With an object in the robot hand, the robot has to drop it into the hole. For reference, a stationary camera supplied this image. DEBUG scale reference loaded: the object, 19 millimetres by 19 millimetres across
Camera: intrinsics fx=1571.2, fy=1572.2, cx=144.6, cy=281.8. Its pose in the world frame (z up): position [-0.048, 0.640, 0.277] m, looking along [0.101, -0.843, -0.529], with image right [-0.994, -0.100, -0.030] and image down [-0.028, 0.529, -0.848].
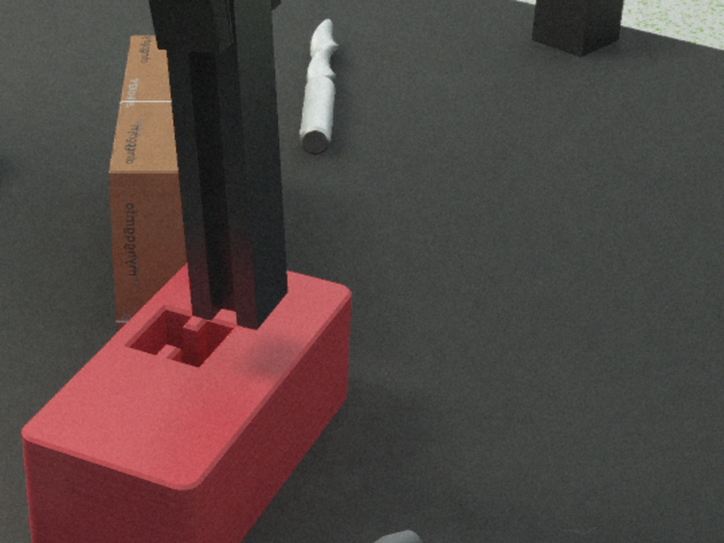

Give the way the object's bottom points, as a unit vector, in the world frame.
[-0.07, -0.01, -1.00]
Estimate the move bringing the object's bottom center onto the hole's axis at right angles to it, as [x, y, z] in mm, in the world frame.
[16.5, -6.5, 0.0]
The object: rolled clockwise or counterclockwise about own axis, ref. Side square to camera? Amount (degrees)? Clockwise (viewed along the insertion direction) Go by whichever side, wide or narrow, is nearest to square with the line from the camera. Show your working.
Across its bottom, its midline runs from (212, 301) to (269, 313)
Square to the camera, that would run from (209, 309) to (272, 305)
So it's rolled about 28° clockwise
=> Clockwise, 28 deg
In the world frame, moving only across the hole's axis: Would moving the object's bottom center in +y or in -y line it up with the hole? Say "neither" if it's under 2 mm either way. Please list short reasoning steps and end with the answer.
Move right ≈ -16.0 mm, along [-1.00, -0.07, 0.00]
Move away from the camera ≈ 7.6 mm, along [0.07, -1.00, 0.00]
y: -16.0 × -0.07 + 7.6 × -1.0 = -6.5 mm
=> -y
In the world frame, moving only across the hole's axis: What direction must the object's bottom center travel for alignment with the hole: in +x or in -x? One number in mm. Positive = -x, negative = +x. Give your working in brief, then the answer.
Move right ≈ -16.0 mm, along [-1.00, -0.07, 0.00]
Move away from the camera ≈ 7.6 mm, along [0.07, -1.00, 0.00]
x: -16.0 × -1.0 + 7.6 × 0.07 = 16.5 mm
=> -16.5
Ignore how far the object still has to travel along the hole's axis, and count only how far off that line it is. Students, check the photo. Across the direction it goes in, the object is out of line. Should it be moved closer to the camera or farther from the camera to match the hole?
Farther
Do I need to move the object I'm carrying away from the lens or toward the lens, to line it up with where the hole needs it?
I need to move it away from the lens.
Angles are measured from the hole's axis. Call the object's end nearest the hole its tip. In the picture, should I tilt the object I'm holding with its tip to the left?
Yes
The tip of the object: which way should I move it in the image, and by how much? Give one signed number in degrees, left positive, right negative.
4°
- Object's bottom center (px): (240, 307)
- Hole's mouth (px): (181, 335)
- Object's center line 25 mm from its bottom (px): (234, 226)
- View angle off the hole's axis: 56 deg
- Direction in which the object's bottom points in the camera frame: [0.10, 0.84, 0.53]
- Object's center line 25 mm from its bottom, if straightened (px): (240, 225)
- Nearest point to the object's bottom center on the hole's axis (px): (180, 292)
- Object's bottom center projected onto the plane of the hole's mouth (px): (240, 350)
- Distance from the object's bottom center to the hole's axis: 17.7 mm
